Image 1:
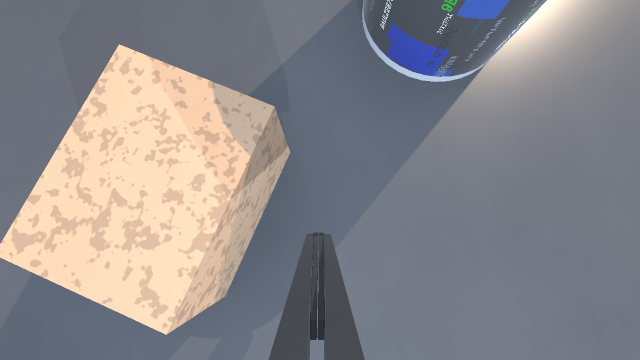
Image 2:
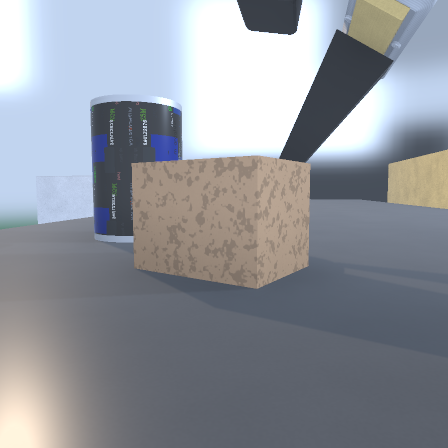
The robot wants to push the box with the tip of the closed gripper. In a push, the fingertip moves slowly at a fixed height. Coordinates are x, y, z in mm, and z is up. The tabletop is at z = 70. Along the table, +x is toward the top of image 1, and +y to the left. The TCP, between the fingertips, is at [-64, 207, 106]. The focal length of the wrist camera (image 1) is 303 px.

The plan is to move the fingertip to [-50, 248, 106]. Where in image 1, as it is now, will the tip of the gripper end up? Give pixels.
[199, 199]

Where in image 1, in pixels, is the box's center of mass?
[180, 190]

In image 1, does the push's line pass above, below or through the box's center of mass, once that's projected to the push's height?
Through it

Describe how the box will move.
It slides along with almost no turn.

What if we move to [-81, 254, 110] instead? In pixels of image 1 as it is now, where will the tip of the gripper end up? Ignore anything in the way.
[168, 294]

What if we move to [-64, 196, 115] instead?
[354, 241]
